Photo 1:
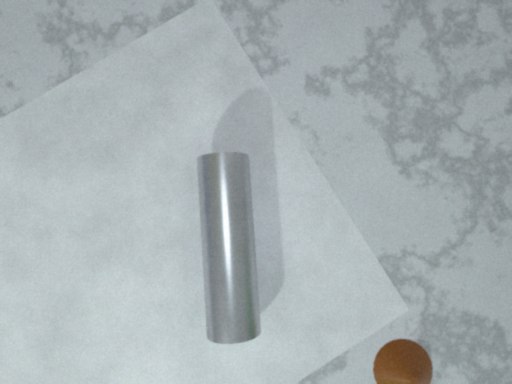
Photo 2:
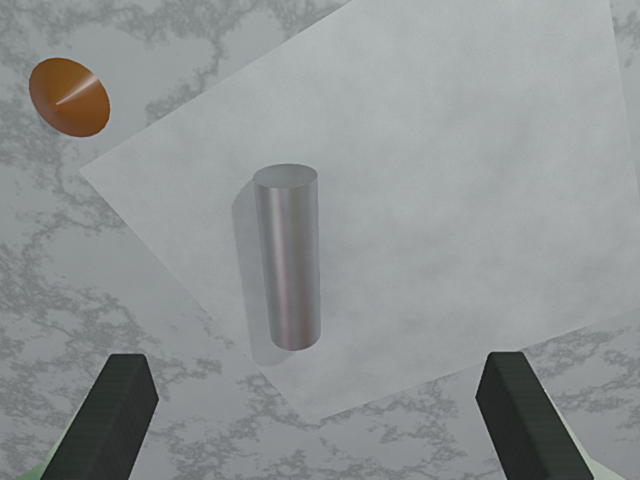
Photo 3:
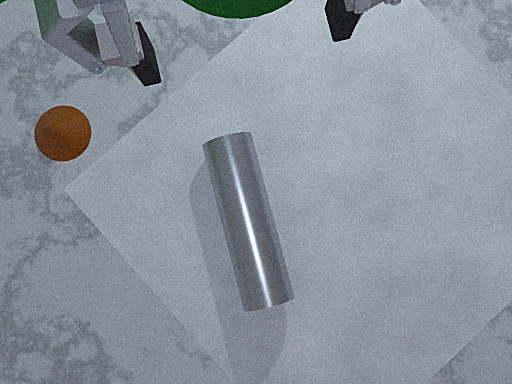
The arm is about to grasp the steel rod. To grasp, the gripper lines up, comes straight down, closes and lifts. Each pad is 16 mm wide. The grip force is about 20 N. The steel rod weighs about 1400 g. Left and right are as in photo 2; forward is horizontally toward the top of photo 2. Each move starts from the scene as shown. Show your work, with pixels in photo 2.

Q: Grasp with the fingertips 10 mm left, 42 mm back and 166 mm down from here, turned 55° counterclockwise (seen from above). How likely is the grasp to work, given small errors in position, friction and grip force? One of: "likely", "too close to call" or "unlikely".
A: Open fingertips: [267, 263] and [341, 168]
Their height above the table: 23 mm
Way in: a finger hits the steel rod at [275, 283].
Answer: unlikely

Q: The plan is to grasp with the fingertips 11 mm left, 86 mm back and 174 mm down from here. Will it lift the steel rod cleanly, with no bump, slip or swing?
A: Open fingertips: [242, 267] and [361, 267]
Their height above the table: 15 mm
Way in: clear.
The fingers overlap it by 26 mm from their tips.
Width at the pads: 40 mm
Once gripped, the pads press on it head-on.
Weight: about 1400 g
Center of mass: [291, 262], 8 mm horizontally from the middle of where it's gripped
The pads can hold that.
Answer: Yes.
